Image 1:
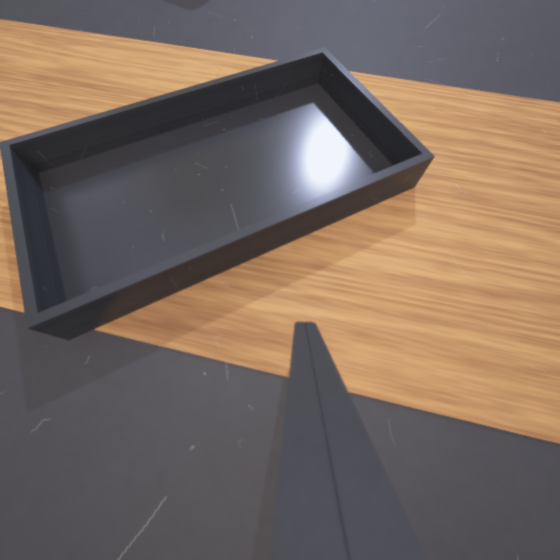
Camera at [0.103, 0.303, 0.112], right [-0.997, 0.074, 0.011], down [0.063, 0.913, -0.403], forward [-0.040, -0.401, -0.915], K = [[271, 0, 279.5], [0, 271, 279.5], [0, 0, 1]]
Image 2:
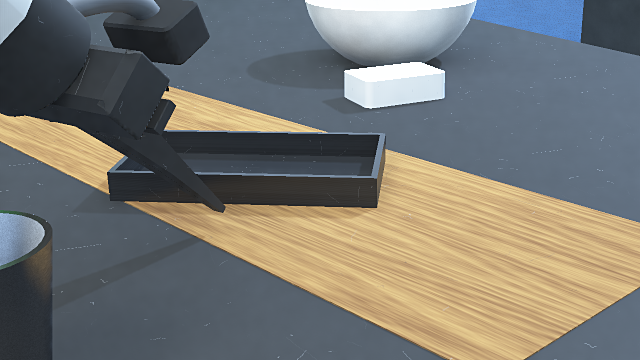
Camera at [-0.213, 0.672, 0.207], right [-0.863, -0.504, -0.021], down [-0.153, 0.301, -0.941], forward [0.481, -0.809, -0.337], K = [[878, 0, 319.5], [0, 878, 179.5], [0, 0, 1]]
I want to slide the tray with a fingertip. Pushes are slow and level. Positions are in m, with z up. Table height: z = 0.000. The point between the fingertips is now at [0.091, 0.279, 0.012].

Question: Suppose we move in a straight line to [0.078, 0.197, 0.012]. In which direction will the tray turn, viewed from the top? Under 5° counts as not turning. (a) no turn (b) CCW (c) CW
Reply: b
